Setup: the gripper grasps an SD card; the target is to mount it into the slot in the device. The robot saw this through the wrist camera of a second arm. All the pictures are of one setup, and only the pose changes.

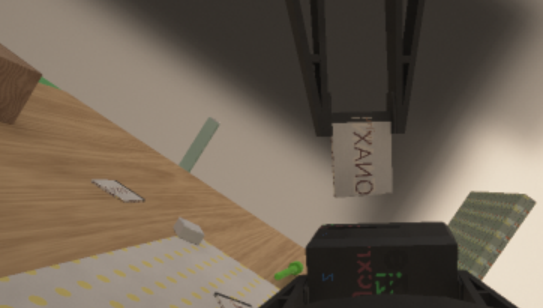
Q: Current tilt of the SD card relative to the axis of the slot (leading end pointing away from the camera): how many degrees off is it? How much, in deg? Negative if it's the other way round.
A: 0

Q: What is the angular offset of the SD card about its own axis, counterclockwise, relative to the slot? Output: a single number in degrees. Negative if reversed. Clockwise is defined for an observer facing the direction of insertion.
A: +23

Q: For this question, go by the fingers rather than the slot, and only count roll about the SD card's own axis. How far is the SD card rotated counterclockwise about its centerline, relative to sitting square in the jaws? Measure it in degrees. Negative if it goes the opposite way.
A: +3

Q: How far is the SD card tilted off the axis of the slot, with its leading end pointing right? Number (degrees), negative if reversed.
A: 0

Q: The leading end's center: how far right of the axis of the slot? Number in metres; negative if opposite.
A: +0.0005

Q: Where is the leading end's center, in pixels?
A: (363, 195)

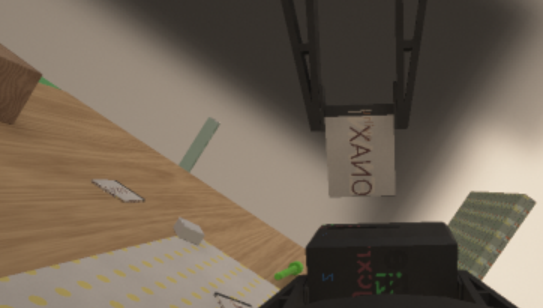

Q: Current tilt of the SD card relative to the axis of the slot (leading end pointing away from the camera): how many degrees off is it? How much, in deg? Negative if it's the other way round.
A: 0

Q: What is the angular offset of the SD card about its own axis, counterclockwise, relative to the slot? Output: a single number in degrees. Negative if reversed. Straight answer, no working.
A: 0

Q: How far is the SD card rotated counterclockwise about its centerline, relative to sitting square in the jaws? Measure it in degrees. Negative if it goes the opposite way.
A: 0

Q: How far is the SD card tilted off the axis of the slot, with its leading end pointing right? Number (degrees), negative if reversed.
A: 0

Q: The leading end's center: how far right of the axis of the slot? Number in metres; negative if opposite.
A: 0.0000

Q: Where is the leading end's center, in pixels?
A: (362, 196)

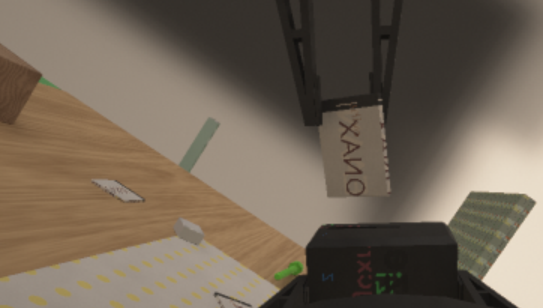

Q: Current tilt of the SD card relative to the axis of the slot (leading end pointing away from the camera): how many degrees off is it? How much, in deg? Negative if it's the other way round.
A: 0

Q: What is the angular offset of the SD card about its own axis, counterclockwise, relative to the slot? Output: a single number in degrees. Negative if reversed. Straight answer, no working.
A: -29

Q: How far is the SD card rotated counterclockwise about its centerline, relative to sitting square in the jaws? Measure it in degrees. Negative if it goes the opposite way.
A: -29

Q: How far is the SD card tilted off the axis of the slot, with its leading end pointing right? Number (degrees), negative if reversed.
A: +4

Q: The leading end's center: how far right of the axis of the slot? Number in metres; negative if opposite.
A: -0.0014

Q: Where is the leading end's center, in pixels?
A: (358, 196)

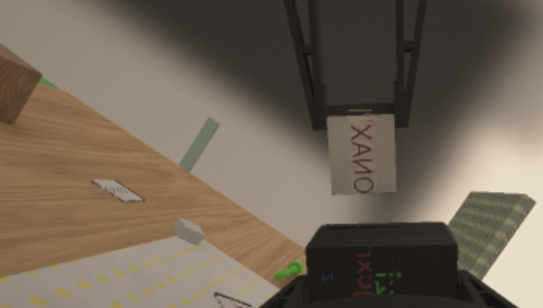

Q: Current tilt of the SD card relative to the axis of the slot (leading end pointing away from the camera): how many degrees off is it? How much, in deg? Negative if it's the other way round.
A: +1

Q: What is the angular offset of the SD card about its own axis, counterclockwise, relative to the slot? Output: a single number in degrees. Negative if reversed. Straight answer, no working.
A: 0

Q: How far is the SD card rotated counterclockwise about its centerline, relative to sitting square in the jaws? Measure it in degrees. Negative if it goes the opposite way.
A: 0

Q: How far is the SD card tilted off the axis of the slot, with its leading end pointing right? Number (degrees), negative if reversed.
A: +1

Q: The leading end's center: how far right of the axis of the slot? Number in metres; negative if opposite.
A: +0.0008

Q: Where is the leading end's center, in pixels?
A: (364, 193)

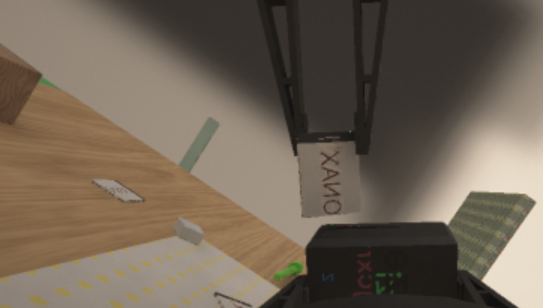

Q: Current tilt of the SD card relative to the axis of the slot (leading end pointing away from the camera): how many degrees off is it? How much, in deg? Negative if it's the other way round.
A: 0

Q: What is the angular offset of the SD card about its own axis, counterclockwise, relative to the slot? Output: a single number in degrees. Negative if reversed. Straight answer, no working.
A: +25

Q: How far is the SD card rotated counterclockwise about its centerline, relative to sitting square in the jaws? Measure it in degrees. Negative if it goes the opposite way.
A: +25

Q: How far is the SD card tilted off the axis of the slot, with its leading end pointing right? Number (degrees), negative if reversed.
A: 0

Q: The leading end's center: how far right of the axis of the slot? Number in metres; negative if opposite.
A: -0.0118

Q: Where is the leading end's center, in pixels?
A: (331, 214)

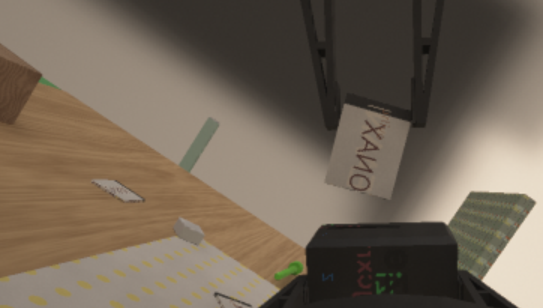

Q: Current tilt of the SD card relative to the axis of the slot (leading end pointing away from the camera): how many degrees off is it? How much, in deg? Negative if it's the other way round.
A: -9

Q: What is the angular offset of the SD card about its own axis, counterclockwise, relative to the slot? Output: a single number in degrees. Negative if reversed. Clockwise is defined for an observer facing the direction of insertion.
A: +6

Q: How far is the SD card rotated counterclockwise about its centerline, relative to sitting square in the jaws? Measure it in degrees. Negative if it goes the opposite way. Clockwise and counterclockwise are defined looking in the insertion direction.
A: +7

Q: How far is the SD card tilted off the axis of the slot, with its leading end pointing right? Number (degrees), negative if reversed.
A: -17

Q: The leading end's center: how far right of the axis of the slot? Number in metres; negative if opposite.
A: -0.0017

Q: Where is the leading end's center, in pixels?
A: (357, 191)

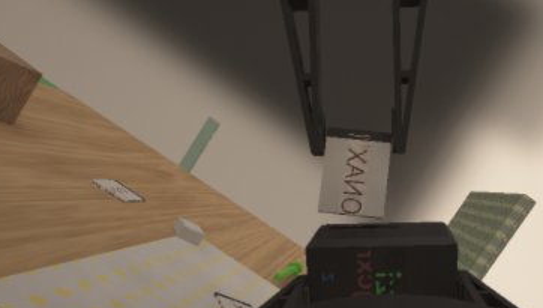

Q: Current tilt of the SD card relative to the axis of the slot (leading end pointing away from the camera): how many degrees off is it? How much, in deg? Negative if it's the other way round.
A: -20

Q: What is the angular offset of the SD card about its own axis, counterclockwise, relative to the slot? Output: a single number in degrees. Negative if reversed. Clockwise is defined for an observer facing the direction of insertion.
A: 0

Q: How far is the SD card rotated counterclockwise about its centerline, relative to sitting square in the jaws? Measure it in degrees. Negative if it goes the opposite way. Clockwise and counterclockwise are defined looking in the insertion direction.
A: +1

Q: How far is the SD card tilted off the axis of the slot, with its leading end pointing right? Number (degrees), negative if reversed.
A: -9

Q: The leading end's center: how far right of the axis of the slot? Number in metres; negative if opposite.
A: -0.0046

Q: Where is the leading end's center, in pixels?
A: (350, 215)
